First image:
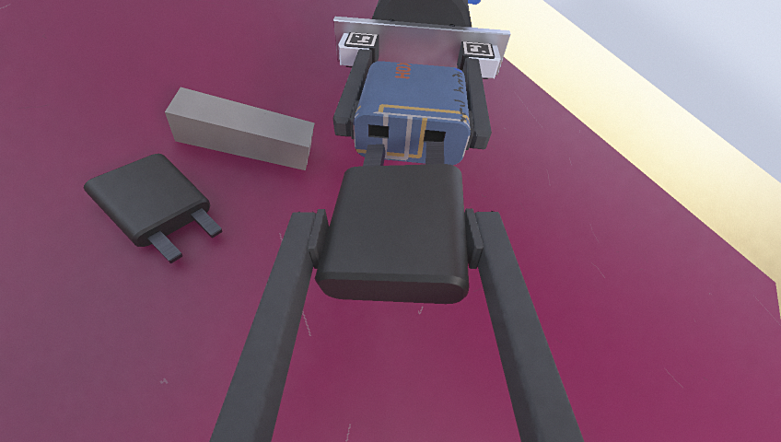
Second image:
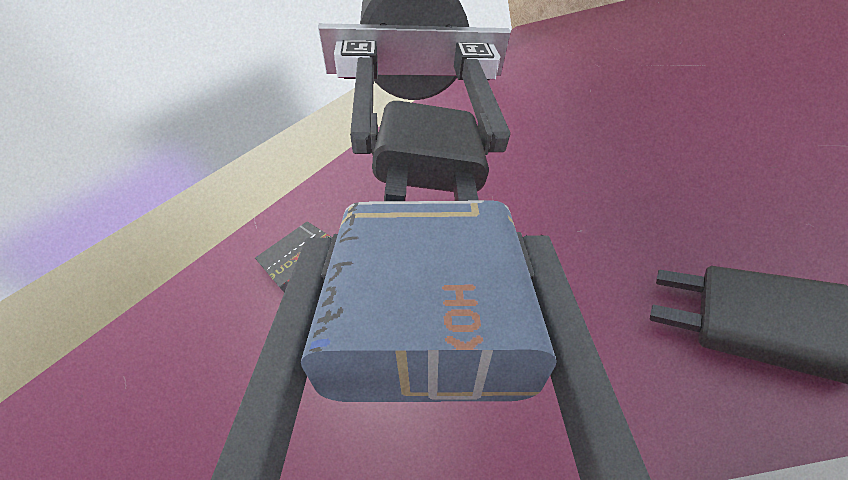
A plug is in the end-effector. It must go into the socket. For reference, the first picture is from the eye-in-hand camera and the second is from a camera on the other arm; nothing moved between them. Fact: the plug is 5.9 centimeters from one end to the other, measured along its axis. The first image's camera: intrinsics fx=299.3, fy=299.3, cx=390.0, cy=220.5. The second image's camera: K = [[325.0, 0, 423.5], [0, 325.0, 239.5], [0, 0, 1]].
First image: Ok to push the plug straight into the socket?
Not yet. Turn the plug 9° clockwise, as seen from its tail end. Then slide it straight in.
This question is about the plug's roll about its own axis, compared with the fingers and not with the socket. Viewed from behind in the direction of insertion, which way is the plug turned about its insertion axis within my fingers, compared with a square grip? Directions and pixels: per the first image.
Anticlockwise
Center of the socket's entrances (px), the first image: [406, 134]
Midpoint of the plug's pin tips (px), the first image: [405, 146]
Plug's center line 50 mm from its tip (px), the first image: [392, 262]
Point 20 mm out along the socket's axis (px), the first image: [402, 168]
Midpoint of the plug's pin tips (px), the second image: [431, 203]
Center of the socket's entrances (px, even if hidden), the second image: [432, 221]
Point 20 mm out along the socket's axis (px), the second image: [431, 182]
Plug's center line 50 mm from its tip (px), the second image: [429, 130]
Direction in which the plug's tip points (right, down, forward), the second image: [0.00, 0.68, -0.73]
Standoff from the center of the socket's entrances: 8 mm
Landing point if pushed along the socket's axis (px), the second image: [432, 220]
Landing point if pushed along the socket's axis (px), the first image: [407, 133]
